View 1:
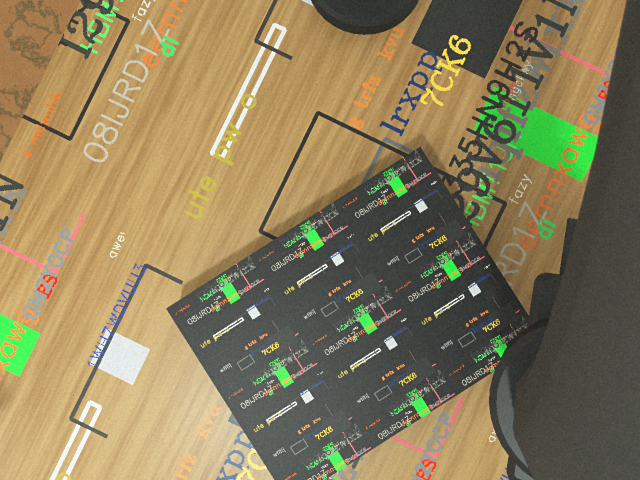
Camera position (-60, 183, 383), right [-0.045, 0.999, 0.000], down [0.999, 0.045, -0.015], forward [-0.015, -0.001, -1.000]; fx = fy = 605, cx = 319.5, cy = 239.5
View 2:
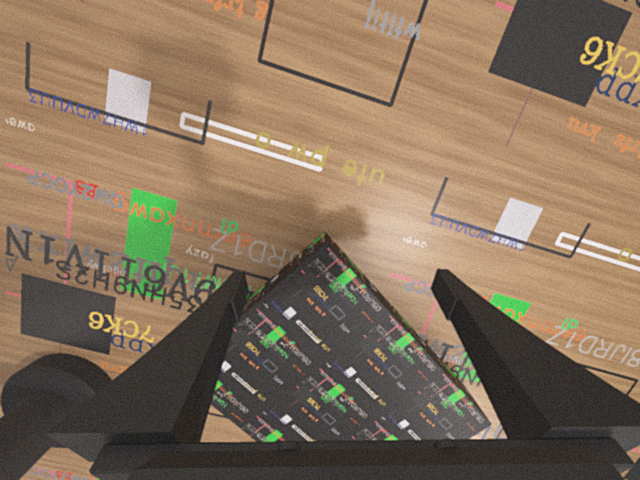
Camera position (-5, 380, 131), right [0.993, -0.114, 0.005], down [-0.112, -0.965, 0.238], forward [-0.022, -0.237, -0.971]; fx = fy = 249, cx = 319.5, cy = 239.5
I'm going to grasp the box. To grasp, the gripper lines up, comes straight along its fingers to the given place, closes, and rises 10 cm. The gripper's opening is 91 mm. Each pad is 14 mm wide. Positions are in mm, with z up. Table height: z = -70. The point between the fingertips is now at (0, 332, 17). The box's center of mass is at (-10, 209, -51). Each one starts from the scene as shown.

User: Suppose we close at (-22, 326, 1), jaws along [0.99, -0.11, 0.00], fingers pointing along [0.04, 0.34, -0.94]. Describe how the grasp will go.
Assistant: The fingers miss it, and close on air.

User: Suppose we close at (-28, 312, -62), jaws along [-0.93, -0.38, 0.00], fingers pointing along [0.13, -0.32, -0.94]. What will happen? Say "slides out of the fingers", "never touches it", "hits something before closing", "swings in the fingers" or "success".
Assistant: hits something before closing

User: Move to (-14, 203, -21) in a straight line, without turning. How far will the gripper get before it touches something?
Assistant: All the way

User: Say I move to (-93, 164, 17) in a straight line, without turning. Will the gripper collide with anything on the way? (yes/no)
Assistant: no
